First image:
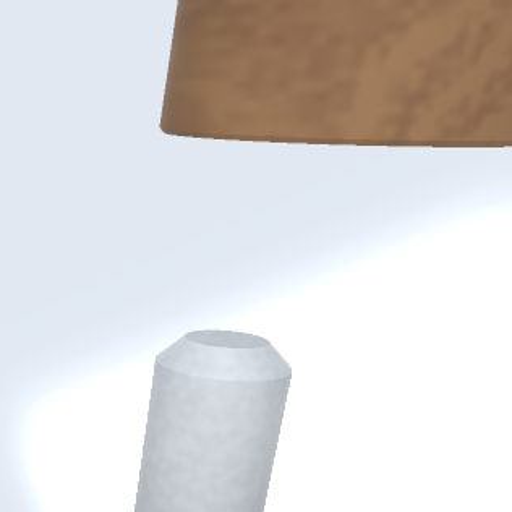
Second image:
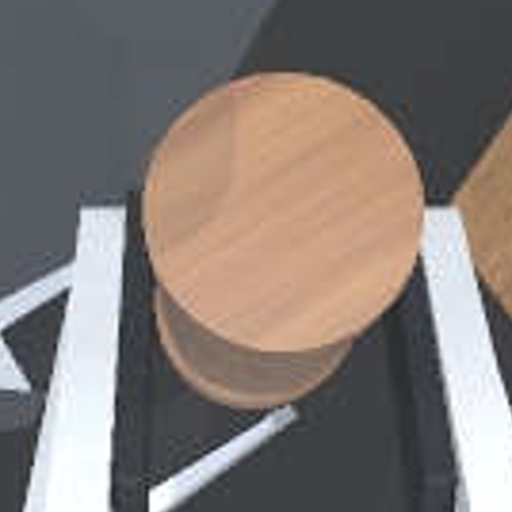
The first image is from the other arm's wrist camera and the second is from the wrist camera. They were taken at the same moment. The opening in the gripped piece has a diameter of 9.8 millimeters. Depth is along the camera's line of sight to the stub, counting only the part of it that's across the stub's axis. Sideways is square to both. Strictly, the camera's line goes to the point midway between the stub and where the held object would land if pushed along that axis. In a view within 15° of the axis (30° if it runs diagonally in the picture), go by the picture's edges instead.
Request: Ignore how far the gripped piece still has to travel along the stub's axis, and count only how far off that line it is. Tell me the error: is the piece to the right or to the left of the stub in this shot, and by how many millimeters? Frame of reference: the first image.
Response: To the right, 4.3 millimeters

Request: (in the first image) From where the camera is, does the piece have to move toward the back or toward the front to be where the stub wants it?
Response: back

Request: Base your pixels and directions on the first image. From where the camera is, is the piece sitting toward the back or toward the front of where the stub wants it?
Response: front
